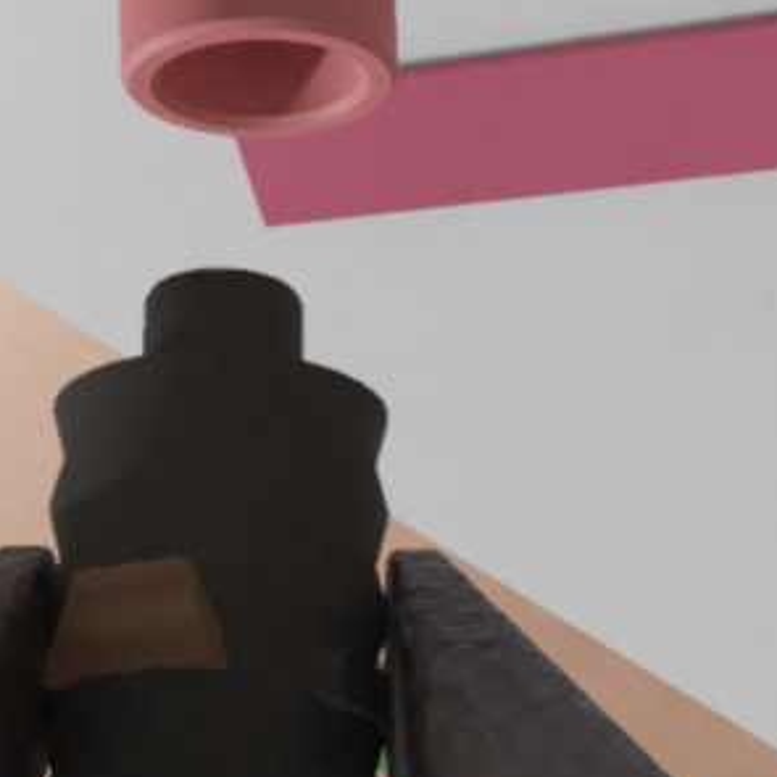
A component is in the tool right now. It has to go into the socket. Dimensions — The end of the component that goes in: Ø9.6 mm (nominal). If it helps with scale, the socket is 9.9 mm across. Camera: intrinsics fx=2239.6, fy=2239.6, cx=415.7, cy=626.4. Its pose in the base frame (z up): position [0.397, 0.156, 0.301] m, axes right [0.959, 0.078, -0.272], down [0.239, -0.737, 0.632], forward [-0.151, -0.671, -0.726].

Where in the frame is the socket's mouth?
[260, 86]

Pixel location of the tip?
[224, 300]

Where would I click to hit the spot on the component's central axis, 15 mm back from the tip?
[219, 537]

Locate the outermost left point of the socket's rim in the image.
[159, 87]

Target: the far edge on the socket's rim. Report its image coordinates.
[260, 126]

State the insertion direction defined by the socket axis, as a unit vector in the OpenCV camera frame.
[-0.04, -0.98, 0.17]

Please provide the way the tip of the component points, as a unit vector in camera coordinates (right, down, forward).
[-0.01, -0.96, 0.29]

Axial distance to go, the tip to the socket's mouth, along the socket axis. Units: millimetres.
3 mm

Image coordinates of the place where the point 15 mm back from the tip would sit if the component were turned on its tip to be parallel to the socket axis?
[230, 546]

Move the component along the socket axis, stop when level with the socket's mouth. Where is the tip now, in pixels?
[223, 256]

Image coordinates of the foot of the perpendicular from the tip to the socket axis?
[262, 140]

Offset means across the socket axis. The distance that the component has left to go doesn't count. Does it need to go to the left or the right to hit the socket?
right

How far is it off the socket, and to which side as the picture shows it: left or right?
2 mm to the left

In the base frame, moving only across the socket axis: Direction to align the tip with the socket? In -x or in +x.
+x

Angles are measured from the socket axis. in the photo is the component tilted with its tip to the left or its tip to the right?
right

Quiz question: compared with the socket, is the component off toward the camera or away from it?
Away from it

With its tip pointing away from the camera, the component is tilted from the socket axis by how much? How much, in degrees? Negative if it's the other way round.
7

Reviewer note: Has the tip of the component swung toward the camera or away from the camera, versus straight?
The tip has swung 7° away from the camera.

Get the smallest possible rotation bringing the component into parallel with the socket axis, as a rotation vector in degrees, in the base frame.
[7, 2, -1]

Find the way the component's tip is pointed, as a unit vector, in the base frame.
[-0.28, 0.51, -0.81]

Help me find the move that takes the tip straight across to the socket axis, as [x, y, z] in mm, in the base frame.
[6.3, 19.7, 13.6]
